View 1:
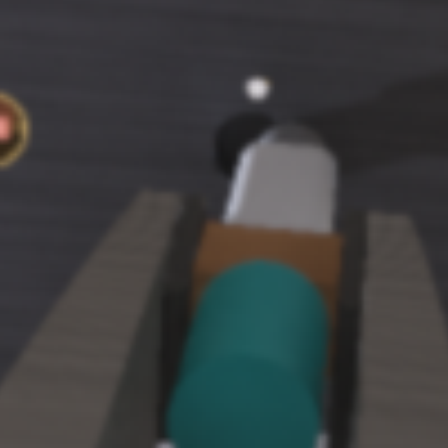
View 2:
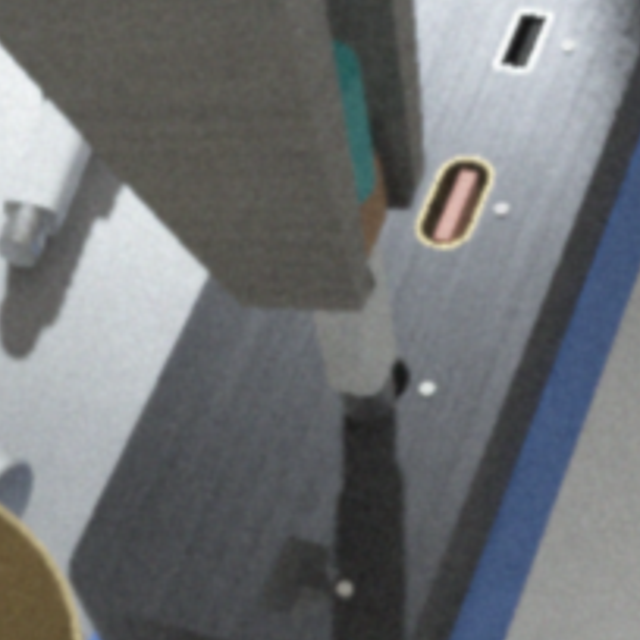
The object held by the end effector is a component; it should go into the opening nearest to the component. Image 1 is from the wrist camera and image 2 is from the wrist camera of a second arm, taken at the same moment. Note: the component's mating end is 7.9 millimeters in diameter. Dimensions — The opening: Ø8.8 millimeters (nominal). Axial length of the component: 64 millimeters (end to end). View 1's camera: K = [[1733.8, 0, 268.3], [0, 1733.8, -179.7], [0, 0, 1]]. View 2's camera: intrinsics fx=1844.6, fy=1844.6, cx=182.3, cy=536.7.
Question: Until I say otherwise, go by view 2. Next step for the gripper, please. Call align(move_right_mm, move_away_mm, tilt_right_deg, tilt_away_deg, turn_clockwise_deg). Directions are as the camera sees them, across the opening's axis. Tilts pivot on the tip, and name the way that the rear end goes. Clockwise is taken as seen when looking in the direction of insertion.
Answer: align(2.2, 4.0, -1, -3, 0)

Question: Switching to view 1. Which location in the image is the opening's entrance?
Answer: (252, 151)

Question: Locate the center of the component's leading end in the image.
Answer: (292, 156)

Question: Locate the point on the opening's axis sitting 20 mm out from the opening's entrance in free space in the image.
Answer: (247, 214)

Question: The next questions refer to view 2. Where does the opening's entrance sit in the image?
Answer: (379, 379)

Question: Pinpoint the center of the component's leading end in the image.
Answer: (368, 400)

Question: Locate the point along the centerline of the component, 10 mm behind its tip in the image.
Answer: (360, 357)

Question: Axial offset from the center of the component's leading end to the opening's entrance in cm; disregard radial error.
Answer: 0.09 cm

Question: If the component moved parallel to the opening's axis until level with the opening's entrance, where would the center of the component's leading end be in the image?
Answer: (369, 403)

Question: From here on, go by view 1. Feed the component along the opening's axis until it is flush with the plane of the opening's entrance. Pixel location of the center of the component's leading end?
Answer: (292, 154)

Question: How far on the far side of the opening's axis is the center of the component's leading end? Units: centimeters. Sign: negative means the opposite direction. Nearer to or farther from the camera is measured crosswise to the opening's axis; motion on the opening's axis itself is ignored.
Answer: 0.01
